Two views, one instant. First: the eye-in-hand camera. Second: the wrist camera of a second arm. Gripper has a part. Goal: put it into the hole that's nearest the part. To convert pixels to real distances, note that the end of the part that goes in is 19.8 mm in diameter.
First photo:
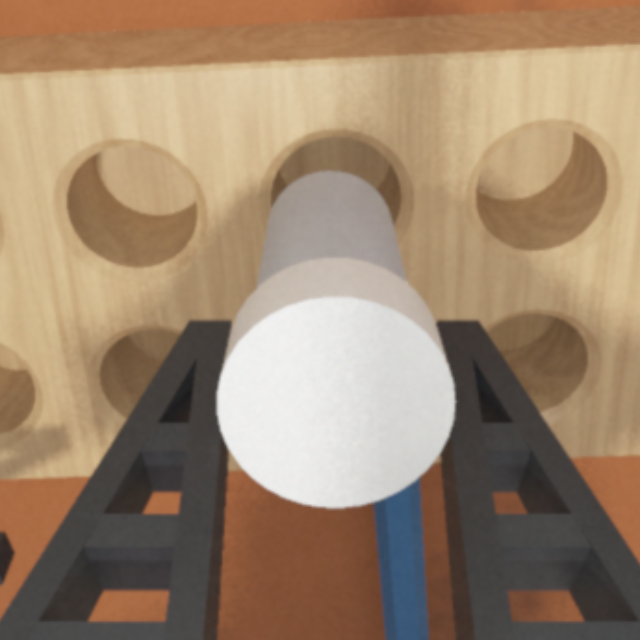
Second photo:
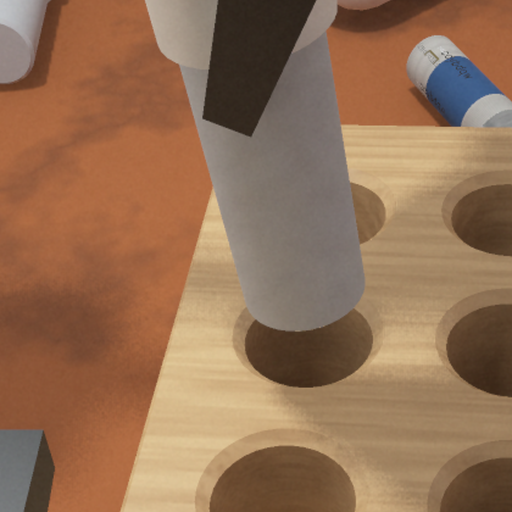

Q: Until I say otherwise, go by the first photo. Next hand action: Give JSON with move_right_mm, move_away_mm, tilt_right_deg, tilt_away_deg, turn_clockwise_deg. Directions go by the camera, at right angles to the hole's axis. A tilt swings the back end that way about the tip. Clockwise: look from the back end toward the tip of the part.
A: {"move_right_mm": 1.2, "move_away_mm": -0.3, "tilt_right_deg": 0, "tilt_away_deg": 6, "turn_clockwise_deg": 0}

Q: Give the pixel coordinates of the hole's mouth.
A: [336, 204]

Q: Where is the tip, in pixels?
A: [329, 230]

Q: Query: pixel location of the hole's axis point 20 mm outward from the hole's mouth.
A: [338, 255]

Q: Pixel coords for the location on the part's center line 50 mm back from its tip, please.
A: [334, 369]

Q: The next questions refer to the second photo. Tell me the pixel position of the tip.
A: [305, 293]

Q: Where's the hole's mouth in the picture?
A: [308, 332]

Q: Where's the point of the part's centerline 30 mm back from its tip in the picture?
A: [271, 134]

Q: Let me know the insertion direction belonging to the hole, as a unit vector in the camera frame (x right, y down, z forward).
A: [0.06, 0.65, 0.76]

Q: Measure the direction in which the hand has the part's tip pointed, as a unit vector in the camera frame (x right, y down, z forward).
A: [0.16, 0.65, 0.74]

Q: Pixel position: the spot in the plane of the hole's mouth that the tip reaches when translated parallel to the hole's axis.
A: [309, 337]

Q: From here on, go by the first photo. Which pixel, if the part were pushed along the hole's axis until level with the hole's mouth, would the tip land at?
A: [329, 206]
